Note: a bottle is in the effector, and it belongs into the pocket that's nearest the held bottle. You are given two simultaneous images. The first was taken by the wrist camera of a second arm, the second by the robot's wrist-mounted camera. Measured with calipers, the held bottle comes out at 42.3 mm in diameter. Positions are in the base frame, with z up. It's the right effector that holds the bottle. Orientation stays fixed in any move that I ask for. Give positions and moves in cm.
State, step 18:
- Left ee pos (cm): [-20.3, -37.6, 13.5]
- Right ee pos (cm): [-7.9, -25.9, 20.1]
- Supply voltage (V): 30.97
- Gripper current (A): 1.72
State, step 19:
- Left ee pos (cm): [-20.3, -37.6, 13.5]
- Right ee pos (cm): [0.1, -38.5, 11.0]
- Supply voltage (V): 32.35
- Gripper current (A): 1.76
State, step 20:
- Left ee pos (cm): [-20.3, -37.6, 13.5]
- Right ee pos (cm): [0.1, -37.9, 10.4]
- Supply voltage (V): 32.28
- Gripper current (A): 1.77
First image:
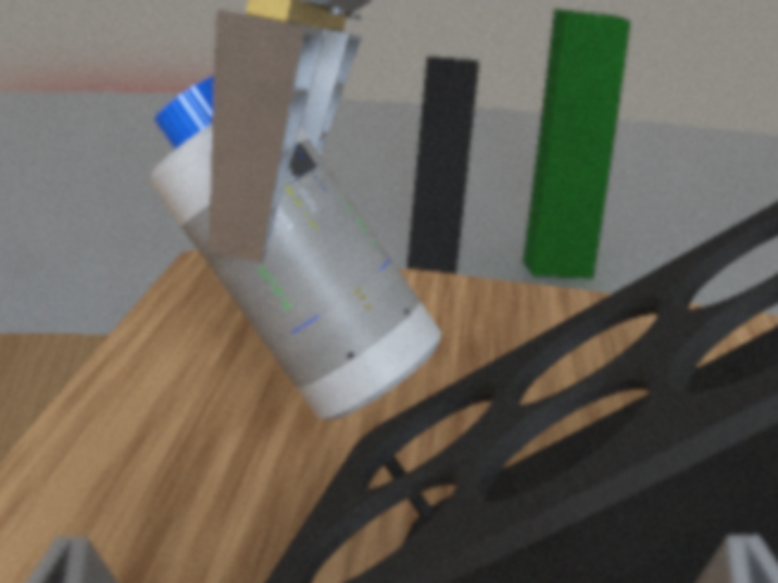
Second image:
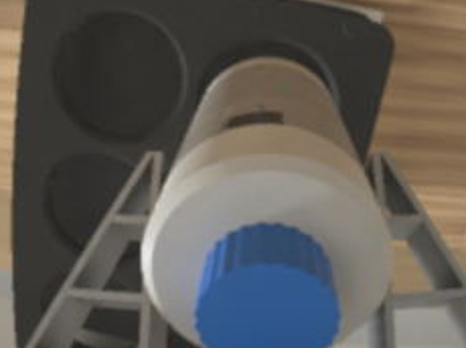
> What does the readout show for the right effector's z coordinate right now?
10.4
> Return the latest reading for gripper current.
1.77 A
